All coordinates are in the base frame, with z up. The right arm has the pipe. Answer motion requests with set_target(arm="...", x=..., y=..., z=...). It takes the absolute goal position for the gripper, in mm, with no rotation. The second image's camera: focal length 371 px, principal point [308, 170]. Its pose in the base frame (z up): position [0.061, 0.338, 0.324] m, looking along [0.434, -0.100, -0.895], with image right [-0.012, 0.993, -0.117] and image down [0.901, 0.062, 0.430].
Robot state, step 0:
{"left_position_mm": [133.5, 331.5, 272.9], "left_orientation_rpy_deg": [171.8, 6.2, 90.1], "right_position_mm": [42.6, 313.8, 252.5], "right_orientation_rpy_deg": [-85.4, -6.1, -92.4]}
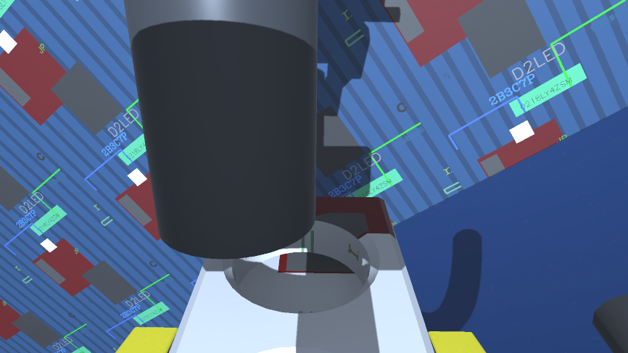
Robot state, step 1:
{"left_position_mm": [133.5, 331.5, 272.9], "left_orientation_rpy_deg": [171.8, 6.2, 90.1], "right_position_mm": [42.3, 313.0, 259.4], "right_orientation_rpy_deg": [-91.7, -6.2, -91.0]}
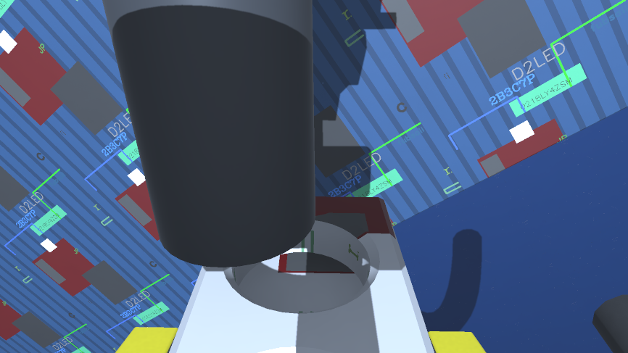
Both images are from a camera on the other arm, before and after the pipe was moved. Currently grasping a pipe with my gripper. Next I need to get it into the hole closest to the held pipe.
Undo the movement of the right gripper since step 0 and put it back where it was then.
set_target(arm="right", x=42.6, y=313.8, z=252.5)

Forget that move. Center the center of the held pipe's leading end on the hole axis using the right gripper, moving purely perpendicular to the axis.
set_target(arm="right", x=42.2, y=325.8, z=254.4)

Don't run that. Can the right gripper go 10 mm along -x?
set_target(arm="right", x=32.3, y=313.0, z=259.4)
